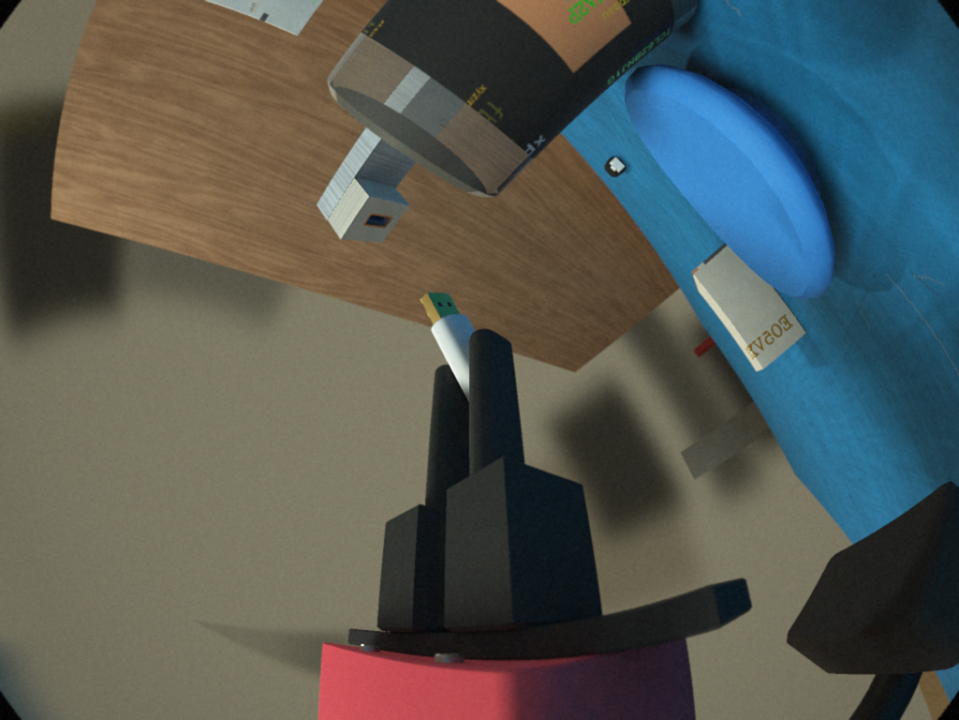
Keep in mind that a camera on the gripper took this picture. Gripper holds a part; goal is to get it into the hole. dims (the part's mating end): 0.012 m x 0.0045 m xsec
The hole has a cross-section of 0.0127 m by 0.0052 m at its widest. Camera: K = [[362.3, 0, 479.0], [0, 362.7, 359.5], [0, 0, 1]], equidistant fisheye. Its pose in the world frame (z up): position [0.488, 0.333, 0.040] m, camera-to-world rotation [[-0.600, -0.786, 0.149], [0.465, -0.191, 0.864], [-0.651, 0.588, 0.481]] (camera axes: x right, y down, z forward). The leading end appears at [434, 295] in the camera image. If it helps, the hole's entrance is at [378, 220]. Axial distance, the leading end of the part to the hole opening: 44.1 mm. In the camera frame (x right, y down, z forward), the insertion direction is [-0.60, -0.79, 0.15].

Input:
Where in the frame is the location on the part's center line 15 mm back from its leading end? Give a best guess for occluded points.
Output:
[452, 328]

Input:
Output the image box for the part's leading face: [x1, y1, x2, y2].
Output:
[420, 291, 448, 299]

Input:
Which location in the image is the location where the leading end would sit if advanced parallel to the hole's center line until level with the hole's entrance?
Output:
[376, 220]

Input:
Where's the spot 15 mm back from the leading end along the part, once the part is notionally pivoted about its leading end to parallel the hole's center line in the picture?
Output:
[457, 326]

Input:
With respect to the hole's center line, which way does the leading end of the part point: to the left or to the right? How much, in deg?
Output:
8° right

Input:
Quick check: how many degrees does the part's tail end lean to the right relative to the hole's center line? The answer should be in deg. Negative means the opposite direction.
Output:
-8

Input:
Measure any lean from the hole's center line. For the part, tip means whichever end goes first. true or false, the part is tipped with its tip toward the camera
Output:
false

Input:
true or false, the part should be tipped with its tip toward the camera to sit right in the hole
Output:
true

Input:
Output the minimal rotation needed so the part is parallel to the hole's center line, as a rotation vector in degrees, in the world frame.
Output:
[0, -5, -8]

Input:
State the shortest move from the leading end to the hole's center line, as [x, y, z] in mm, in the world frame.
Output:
[0.0, 1.0, 0.0]

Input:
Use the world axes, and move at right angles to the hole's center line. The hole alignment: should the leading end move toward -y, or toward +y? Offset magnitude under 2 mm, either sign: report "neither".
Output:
neither
